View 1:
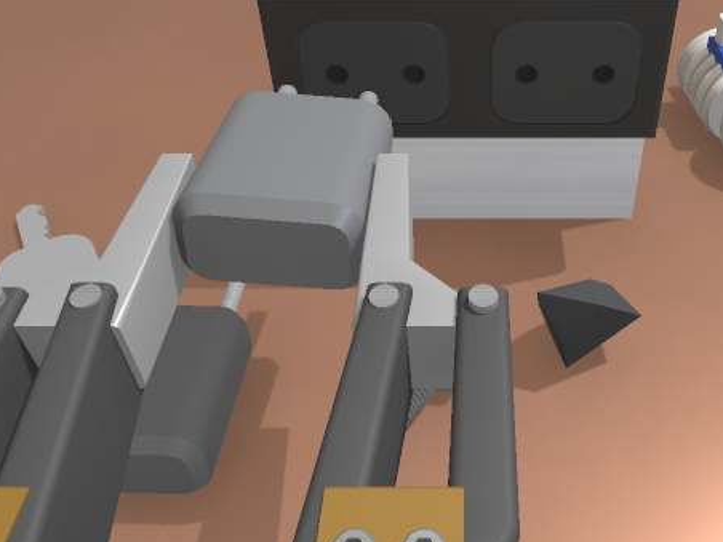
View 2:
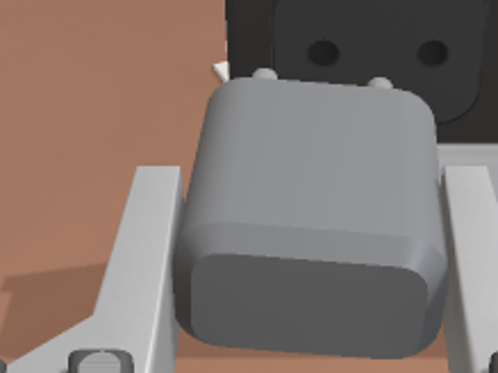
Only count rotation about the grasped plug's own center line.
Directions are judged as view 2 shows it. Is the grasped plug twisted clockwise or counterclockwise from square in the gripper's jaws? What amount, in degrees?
4 deg clockwise
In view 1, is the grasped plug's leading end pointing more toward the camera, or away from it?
Away
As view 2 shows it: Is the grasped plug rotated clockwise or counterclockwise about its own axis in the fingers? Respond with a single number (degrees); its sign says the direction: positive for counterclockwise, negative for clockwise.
-4
